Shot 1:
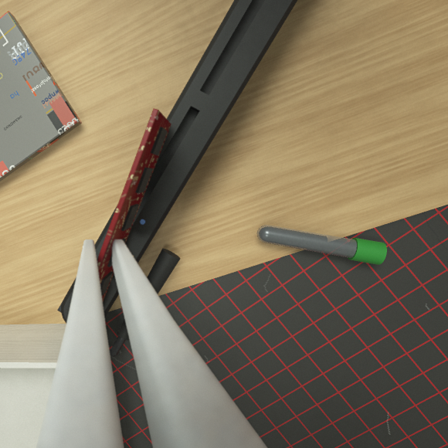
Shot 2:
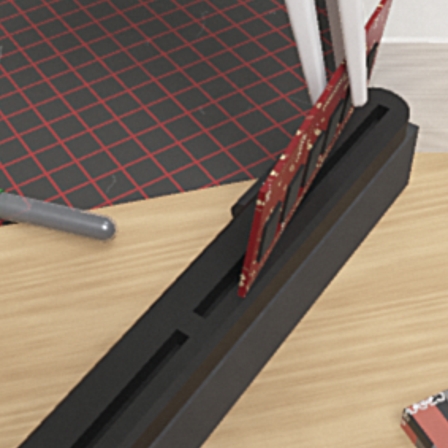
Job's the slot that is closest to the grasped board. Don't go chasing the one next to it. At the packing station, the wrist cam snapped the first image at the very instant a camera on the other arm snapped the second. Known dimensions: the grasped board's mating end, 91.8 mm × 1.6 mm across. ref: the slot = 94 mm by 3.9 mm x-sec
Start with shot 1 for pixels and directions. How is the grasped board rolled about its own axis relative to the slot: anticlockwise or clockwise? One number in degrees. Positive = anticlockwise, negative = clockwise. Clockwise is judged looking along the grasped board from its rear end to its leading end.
9
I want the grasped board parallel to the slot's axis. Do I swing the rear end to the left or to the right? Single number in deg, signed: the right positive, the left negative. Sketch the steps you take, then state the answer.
Leading end at (126, 234)
30 mm back along its center line: (108, 246)
If it were straight, that would be at (117, 248)
The difference has a component of 9.4 px to the left
At about 2.97 px/mm, that's 9.4 / 2.97 = 3.2 mm
Its rear end leans asin(3.2 / 30) = 6° that way, so its leading end points to the right
Answer: 6
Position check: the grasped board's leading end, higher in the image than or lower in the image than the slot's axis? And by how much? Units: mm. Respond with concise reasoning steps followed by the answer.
Leading end at (126, 234), slot at (132, 215)
Gap along the axis ≈ 0.9 mm
Pushed straight in, it lands at (126, 234)
Its miss has a component of 18.7 px toward the bottom of the picture
Scale that way ≈ 2.46 px/mm
Offset = 18.7 / 2.46 = 7.6 mm
Answer: Lower, 7.6 mm
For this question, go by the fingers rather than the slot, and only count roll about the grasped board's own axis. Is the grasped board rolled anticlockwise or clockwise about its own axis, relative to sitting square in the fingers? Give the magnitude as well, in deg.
Clockwise, 20°
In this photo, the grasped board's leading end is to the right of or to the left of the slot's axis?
Left
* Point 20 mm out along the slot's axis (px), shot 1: (127, 222)
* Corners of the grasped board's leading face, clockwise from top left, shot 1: (165, 128), (169, 130), (92, 328), (89, 327)
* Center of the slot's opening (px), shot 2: (301, 199)
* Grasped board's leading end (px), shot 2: (310, 177)
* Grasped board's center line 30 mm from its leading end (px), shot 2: (331, 95)
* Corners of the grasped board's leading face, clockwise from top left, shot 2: (360, 87), (365, 89), (247, 291), (241, 288)
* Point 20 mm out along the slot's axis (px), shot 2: (306, 144)
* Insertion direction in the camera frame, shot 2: [0.06, 0.79, 0.61]
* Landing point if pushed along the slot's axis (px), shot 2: (310, 180)
